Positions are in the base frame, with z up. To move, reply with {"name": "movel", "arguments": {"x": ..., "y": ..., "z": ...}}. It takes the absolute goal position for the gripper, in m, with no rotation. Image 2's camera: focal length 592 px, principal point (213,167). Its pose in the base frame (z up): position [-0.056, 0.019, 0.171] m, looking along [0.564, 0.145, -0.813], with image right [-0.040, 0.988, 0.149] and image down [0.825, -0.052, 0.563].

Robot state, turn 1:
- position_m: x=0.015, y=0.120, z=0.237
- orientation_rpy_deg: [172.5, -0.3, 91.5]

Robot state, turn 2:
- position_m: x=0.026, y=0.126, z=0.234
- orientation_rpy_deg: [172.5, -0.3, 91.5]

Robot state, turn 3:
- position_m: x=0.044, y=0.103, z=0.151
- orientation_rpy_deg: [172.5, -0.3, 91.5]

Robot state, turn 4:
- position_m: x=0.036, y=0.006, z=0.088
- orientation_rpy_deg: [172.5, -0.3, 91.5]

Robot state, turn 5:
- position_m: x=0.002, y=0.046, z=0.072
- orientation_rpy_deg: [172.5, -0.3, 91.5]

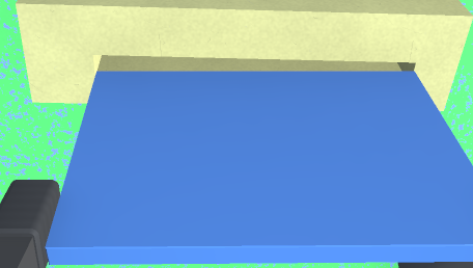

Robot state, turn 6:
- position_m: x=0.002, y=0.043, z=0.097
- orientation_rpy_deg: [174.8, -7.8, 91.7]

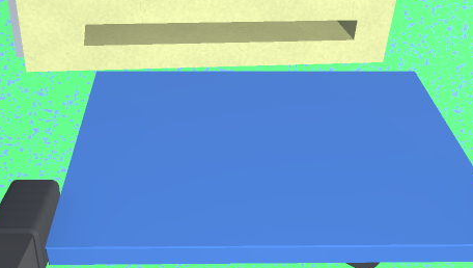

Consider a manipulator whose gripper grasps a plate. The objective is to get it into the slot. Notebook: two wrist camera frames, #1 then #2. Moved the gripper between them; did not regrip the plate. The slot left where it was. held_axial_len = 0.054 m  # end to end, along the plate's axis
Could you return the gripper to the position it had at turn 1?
{"name": "movel", "arguments": {"x": 0.015, "y": 0.120, "z": 0.237}}

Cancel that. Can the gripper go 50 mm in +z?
{"name": "movel", "arguments": {"x": 0.002, "y": 0.043, "z": 0.147}}
